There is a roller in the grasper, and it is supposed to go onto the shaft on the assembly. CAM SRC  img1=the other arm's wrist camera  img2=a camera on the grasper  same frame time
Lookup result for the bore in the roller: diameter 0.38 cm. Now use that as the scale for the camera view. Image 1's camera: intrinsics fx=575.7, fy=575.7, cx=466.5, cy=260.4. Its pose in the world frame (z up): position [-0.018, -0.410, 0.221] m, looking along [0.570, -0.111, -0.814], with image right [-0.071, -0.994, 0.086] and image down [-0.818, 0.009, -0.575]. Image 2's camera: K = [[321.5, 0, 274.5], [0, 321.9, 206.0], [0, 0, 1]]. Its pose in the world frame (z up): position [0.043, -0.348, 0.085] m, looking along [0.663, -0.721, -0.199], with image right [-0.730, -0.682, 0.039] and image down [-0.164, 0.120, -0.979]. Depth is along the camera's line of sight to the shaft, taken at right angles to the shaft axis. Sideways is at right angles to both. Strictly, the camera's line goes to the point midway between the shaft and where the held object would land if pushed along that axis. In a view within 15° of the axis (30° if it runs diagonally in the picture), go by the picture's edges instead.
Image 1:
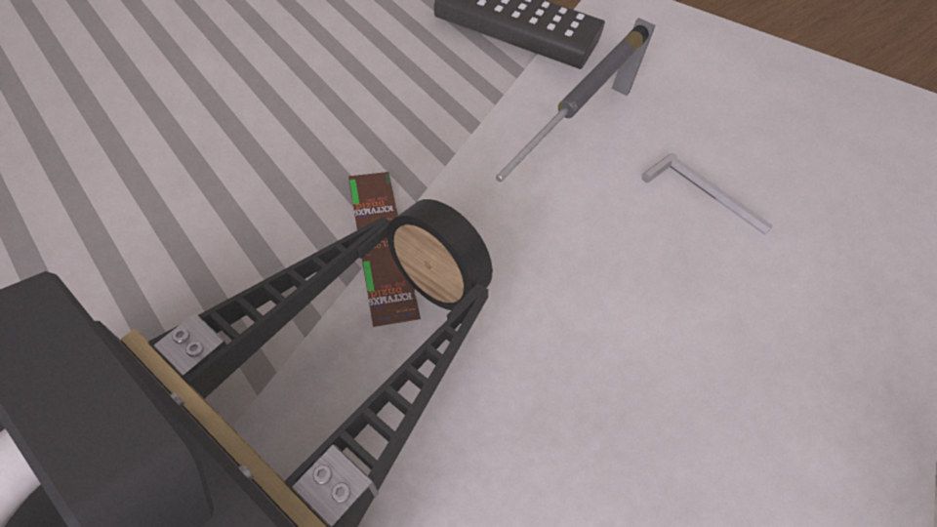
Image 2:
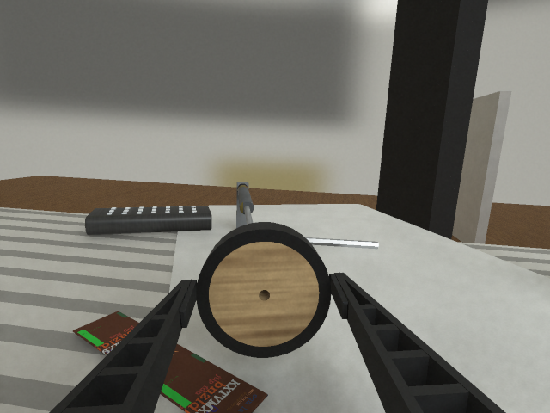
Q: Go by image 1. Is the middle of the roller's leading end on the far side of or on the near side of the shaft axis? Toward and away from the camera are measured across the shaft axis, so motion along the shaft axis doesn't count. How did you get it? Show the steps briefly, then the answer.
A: Image 1: leading end at (450, 246), shaft at (498, 179)
Image 2: leading end at (263, 280), shaft at (252, 233)
Let g be the gap along the axis, d the offset away from image 1's camera, and s the offset to the right in image 1
s ≈ 4.9 mm
In image 1 it looks 32.9 mm out along the axis: 0.78 g + 0.63 d - 0.01 s = 32.9
In image 2 it looks 0.7 mm across the axis (right is positive): -0.57 d + 0.82 s = 0.7
Solving: g = 37.5 mm, d = 5.8 mm
Final answer: far side
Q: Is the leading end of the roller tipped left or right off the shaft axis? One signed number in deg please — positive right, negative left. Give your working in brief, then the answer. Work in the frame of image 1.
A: Leading end at (450, 246)
10 mm back along its center line: (433, 259)
If it were straight, that would be at (435, 262)
The difference has a component of 2.6 px left
At about 2.52 px/mm, that's 2.6 / 2.52 = 1.0 mm
Its rear end leans asin(1.0 / 10) = 6° that way, so its leading end points right
Final answer: 6
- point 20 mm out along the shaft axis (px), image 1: (471, 206)
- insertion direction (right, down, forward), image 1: [0.58, -0.64, 0.51]
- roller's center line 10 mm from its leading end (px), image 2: (264, 291)
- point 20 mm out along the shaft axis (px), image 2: (254, 246)
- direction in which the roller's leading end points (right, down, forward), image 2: [-0.05, -0.14, 0.99]
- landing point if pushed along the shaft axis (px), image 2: (256, 247)
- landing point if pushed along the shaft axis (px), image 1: (500, 193)
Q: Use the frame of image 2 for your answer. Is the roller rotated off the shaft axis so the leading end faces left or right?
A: right
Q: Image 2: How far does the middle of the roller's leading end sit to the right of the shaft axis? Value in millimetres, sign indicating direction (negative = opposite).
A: 0.7
